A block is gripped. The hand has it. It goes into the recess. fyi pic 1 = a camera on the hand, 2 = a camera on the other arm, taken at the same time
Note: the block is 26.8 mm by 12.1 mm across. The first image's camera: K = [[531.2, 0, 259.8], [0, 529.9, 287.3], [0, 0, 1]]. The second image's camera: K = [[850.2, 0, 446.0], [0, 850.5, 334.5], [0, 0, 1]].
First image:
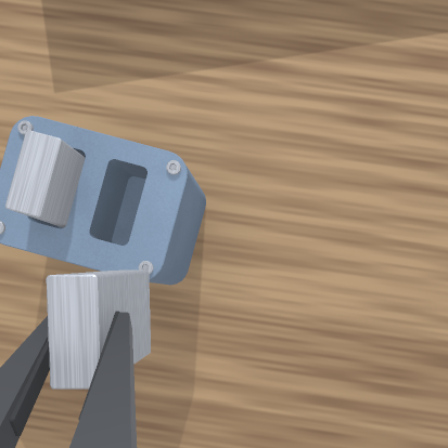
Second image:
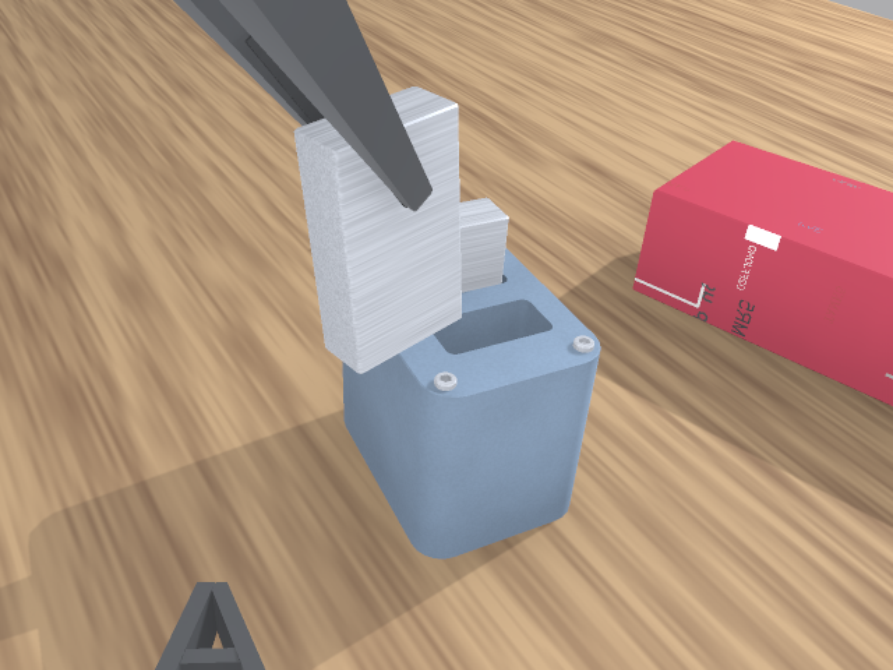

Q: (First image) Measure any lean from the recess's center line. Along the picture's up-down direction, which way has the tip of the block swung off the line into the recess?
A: Upward
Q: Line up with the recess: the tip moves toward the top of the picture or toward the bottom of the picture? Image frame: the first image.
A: up
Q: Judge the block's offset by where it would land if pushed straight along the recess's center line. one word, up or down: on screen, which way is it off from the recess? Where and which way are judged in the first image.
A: down
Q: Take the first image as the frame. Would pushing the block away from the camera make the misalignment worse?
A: No
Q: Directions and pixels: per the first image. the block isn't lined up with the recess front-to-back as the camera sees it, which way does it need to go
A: back, away from the camera
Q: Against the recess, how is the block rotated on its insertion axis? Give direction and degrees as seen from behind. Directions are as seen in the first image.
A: Anticlockwise 16°
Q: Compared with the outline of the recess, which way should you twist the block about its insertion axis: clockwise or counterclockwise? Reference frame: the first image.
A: Twist it clockwise.
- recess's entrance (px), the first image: [118, 202]
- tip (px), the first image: [131, 312]
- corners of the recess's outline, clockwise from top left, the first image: [109, 157], [149, 168], [127, 247], [87, 236]
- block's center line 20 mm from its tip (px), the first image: [110, 319]
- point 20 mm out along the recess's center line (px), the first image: [100, 191]
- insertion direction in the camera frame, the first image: [0.02, 0.02, 1.00]
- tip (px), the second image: [395, 332]
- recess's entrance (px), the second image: [490, 325]
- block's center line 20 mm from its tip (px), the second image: [388, 248]
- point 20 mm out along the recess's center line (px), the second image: [497, 256]
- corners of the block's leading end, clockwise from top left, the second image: [323, 347], [425, 293], [464, 318], [360, 376]
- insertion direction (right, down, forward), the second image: [-0.05, 0.80, 0.59]
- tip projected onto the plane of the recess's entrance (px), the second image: [393, 411]
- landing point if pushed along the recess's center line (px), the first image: [147, 310]
